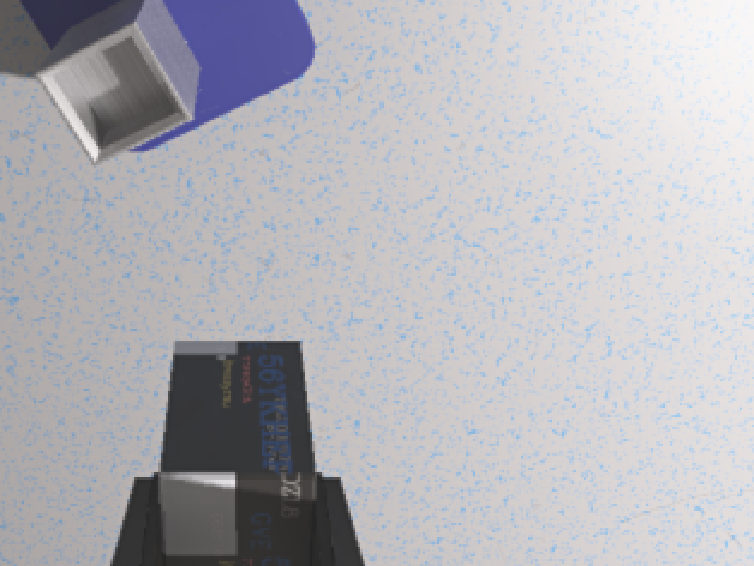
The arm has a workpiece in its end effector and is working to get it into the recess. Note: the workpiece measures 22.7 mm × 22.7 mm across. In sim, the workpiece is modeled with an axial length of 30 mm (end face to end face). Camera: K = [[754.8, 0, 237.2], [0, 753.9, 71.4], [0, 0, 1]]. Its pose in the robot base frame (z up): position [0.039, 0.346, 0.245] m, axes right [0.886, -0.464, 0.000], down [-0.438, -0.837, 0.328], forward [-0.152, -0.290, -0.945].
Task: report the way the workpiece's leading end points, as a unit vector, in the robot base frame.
[0.00, 0.00, -1.00]

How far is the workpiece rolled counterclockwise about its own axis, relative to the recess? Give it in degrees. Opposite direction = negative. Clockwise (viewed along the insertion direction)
-28

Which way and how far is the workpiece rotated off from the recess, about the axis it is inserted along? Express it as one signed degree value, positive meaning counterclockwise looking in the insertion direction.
-28°

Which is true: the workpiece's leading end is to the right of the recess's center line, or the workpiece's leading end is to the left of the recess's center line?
Right

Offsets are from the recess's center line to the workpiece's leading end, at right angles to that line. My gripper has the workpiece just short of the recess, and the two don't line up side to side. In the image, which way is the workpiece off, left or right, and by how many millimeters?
Right, 37.7 mm

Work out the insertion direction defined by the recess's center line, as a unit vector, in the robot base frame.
[0.00, 0.00, -1.00]

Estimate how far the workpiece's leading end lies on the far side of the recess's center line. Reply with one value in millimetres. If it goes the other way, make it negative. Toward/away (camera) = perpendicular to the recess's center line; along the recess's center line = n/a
+23.2

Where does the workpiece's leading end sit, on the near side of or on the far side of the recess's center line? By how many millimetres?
23.2 mm to the far side
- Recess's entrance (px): x=113, y=97
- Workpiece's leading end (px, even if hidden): x=237, y=389
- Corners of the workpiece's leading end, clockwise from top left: x=178, y=341, x=297, y=341, x=294, y=435, x=181, y=435
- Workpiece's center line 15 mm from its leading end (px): x=237, y=454
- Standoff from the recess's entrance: 73.5 mm
